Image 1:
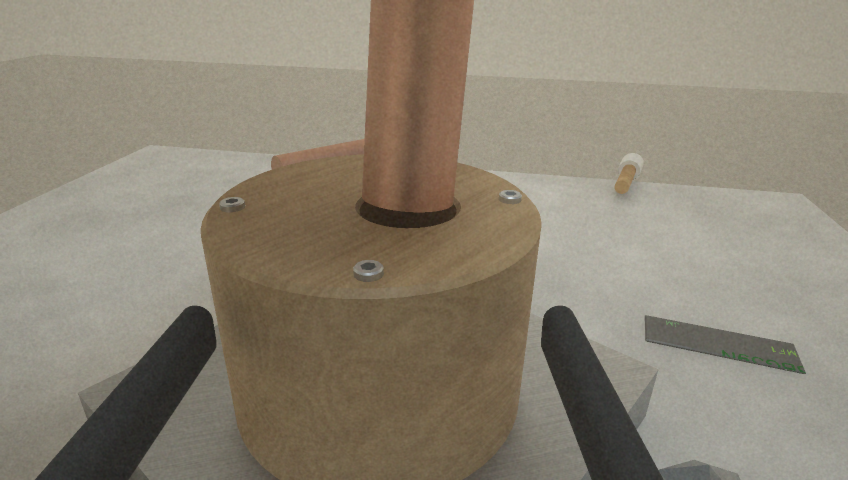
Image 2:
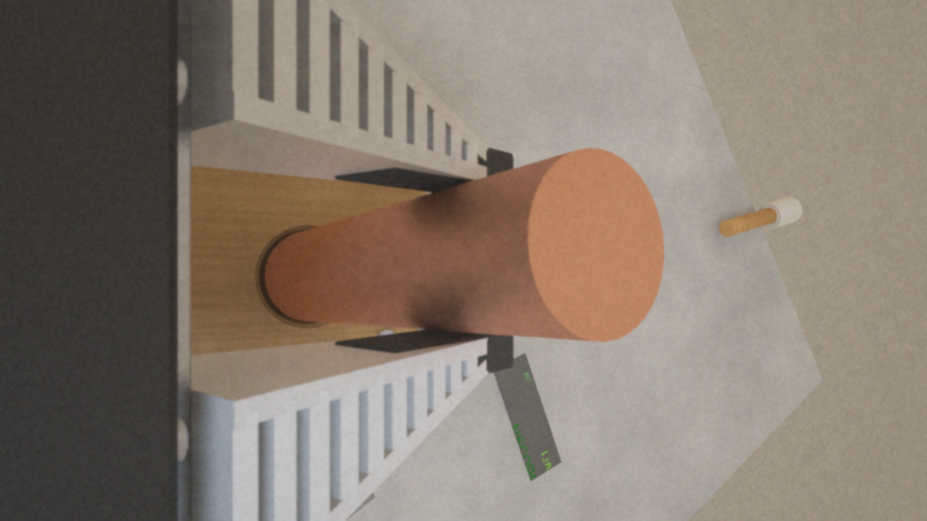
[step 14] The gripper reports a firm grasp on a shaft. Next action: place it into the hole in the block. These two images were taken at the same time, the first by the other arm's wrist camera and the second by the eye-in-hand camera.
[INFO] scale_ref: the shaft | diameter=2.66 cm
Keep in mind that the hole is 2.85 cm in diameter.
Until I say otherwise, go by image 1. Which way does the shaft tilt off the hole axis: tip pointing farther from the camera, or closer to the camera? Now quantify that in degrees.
closer, 7.4°

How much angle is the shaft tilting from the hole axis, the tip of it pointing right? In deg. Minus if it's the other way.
-4.0

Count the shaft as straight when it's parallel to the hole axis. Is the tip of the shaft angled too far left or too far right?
Too far left
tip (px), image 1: [407, 198]
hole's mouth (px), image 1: [408, 205]
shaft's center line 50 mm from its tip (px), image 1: [421, 13]
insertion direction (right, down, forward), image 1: [-0.02, 0.89, 0.45]
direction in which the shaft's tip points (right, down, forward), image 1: [-0.08, 0.94, 0.33]
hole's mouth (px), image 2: [309, 276]
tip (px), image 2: [310, 276]
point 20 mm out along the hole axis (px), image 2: [324, 276]
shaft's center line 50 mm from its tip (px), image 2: [387, 267]
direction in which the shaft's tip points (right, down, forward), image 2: [-0.56, 0.06, 0.83]
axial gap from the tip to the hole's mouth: 2 mm
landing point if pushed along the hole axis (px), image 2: [308, 276]
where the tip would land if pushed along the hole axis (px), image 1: [407, 205]
